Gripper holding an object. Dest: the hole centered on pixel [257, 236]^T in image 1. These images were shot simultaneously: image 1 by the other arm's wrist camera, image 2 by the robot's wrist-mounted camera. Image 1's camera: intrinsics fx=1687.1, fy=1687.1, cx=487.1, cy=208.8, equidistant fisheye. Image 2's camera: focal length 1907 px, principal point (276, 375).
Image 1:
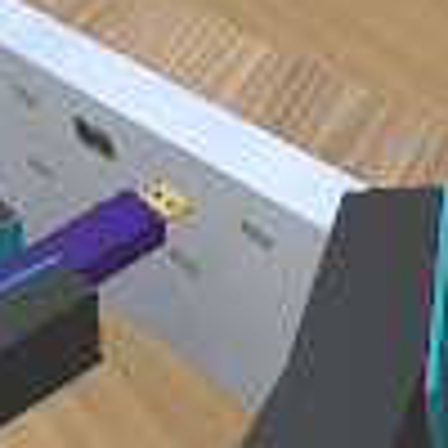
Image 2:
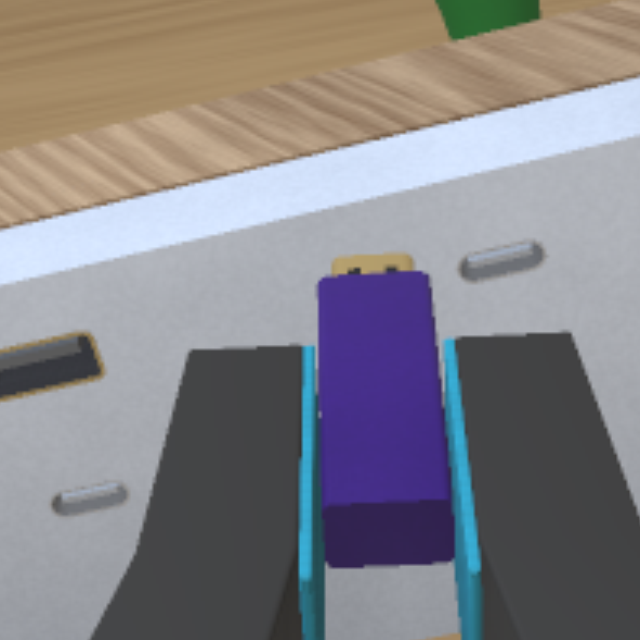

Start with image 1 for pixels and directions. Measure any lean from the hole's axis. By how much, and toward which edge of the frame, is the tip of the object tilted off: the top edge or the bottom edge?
2° toward the top edge
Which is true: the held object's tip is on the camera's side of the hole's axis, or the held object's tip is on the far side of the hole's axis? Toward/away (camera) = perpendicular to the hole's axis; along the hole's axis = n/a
Far side
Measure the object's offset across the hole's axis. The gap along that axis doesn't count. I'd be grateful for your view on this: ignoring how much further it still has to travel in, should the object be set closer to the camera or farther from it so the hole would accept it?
closer
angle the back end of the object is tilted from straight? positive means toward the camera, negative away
-2°
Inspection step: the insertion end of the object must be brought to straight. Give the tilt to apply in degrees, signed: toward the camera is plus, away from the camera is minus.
-2°
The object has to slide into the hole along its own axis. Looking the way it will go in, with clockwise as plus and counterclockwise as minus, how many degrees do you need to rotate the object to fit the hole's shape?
-11°
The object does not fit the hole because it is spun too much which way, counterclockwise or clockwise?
clockwise
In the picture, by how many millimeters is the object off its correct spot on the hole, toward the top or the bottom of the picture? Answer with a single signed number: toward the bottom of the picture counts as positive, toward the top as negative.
-13.0 mm
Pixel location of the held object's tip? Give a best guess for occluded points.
(178, 195)
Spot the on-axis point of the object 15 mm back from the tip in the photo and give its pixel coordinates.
(111, 236)
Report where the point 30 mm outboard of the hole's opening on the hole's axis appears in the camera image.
(121, 315)
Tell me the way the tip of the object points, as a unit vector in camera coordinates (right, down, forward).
[0.69, -0.47, 0.55]
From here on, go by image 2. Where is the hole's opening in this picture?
(501, 261)
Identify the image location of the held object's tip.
(372, 264)
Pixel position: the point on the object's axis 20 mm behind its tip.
(379, 376)
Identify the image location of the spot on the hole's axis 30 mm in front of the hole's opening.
(529, 419)
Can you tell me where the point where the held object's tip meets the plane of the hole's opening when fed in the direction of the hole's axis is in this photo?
(370, 232)
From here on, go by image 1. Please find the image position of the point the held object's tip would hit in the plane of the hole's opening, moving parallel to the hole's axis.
(208, 179)
